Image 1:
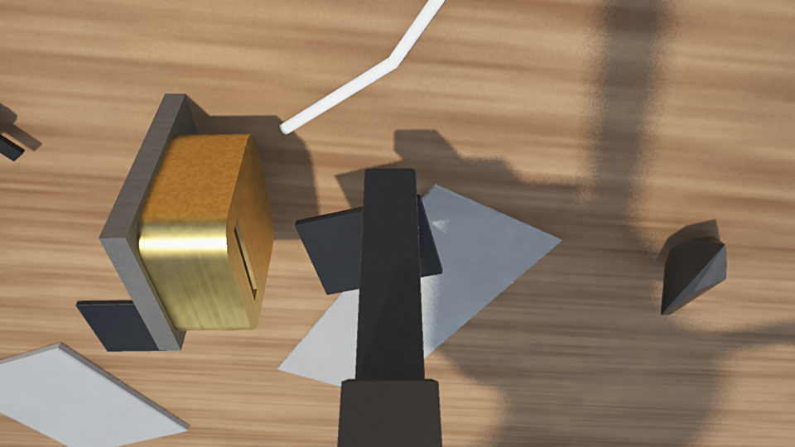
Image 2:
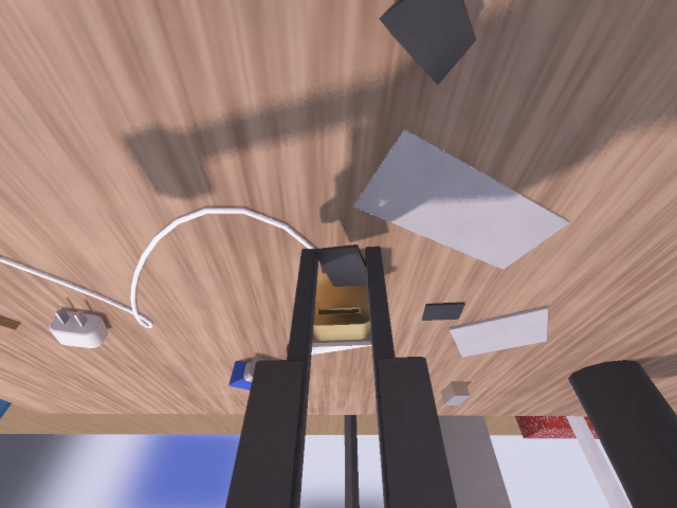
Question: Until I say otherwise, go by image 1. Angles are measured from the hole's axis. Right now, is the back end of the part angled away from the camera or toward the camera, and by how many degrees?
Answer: Toward the camera, 11 degrees

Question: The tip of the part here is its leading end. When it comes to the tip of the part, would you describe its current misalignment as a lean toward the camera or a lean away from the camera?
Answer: Away

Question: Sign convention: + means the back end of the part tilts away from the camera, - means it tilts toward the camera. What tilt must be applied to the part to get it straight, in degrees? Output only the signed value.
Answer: +11

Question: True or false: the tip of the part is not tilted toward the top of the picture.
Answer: True

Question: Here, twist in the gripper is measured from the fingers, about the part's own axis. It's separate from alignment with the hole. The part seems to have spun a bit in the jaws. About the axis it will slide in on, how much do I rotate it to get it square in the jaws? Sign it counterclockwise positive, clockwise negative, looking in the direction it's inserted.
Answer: 11°

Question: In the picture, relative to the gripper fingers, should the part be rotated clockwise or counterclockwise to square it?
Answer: It should be rotated counterclockwise.

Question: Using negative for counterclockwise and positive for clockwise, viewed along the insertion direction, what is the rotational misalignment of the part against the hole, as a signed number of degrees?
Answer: +11°

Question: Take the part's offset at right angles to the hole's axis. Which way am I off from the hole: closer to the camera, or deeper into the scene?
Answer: Deeper into the scene.

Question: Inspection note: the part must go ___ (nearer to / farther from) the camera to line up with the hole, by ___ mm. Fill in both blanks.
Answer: Nearer to, 13 mm

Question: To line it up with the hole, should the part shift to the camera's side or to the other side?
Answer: the camera's side
